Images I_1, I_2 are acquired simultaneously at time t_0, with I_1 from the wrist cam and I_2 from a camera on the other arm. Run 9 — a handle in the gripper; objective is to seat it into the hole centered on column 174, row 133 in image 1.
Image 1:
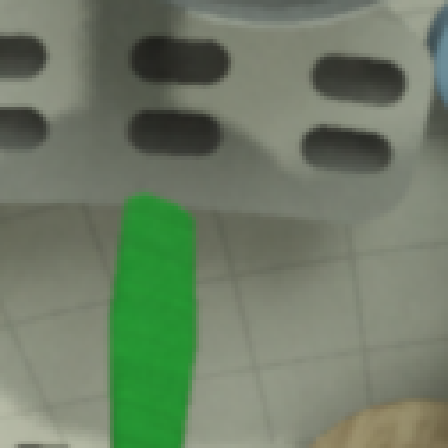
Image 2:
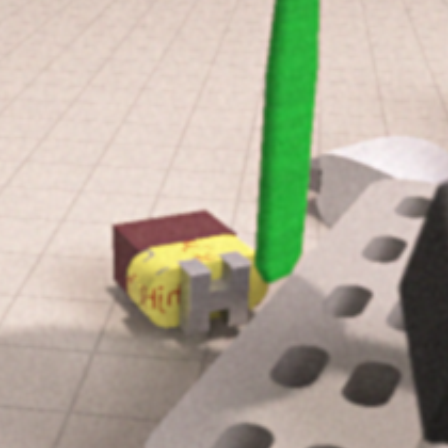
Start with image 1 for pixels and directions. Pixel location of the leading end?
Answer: (160, 203)
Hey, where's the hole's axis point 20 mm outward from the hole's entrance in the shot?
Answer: (173, 174)
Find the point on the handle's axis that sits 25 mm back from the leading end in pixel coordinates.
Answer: (156, 273)
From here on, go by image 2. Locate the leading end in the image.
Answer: (277, 277)
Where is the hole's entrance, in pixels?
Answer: (300, 365)
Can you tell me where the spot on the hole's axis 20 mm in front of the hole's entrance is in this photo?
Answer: (308, 278)
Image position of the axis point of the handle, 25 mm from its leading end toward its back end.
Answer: (285, 158)
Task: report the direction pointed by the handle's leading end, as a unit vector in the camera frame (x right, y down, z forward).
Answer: [0.00, 0.88, 0.48]
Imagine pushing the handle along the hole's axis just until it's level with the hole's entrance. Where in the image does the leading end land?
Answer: (271, 353)
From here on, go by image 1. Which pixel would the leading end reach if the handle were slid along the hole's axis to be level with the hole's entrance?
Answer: (162, 165)
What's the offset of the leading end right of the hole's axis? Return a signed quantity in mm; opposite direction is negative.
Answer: -2
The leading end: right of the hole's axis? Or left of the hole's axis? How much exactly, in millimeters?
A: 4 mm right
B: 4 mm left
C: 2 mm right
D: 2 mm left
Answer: D
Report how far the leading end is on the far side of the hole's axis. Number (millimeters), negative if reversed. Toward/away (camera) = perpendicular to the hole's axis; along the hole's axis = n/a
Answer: 7
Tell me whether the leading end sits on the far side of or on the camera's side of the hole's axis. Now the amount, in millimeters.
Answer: 7 mm to the far side
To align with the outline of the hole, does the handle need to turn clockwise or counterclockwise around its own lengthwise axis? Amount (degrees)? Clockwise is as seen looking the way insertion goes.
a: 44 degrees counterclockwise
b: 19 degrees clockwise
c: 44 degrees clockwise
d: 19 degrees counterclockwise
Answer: d
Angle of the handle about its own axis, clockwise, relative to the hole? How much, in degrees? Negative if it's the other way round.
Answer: 19
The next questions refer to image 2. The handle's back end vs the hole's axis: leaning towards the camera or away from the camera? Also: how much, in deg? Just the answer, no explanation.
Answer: 0 degrees
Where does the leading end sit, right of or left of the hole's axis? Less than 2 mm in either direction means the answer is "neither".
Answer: left
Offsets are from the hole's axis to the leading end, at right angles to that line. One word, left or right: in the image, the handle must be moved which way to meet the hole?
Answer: right
